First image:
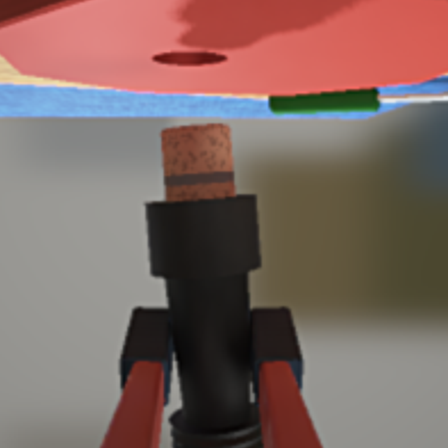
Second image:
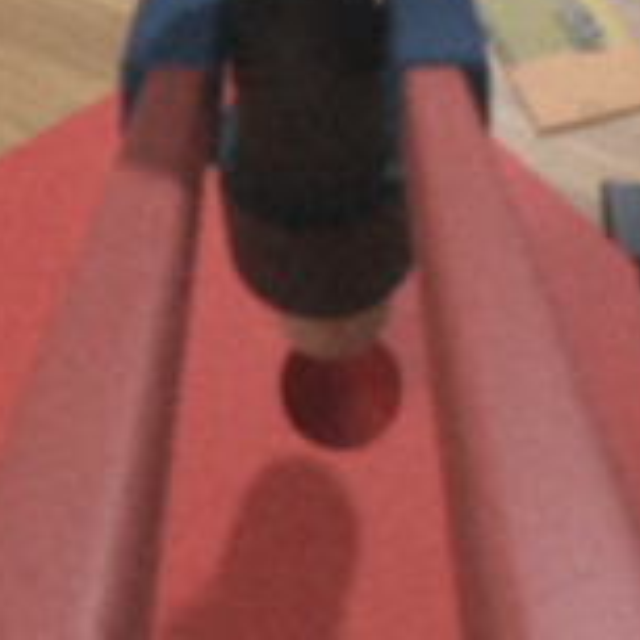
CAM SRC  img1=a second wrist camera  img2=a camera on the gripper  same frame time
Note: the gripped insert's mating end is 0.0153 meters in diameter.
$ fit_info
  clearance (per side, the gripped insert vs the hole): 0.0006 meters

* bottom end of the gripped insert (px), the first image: (195, 127)
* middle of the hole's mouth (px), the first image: (190, 59)
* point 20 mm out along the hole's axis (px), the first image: (189, 150)
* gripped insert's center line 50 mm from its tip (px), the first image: (212, 353)
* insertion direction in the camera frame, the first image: [0.00, -1.00, 0.06]
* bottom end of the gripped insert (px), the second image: (332, 303)
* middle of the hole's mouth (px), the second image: (340, 385)
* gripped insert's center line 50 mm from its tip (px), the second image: (302, 20)
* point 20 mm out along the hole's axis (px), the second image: (342, 290)
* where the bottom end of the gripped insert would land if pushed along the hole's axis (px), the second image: (331, 372)
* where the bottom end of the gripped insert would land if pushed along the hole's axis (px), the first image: (195, 60)

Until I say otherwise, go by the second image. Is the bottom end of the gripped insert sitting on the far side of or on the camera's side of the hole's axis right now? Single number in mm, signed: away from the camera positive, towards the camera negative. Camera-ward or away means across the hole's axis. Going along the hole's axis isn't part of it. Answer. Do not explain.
1.6

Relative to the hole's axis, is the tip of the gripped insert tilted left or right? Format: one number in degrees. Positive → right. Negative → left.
4

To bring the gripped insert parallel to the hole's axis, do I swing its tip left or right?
left
